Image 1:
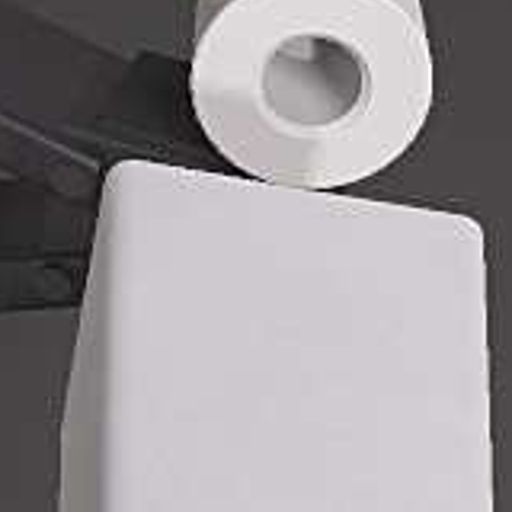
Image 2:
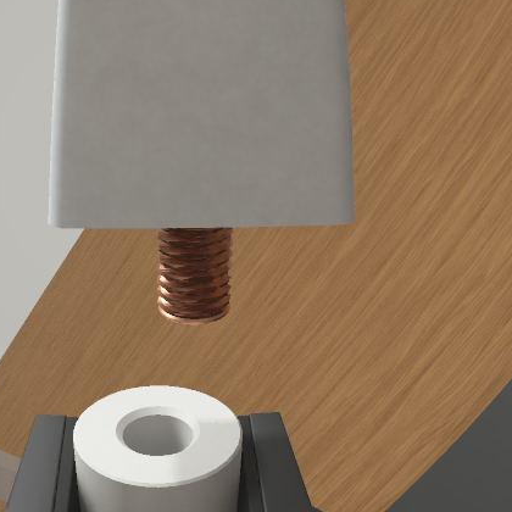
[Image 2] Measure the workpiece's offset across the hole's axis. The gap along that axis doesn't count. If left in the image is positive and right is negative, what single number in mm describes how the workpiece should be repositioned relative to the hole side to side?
+5 mm

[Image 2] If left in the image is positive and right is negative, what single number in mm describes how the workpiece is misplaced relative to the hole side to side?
-5 mm

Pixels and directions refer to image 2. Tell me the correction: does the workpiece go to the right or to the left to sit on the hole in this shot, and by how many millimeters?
To the left, 5 millimeters

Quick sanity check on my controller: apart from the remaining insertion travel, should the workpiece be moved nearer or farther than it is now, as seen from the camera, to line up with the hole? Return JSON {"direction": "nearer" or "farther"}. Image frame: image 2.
{"direction": "farther"}
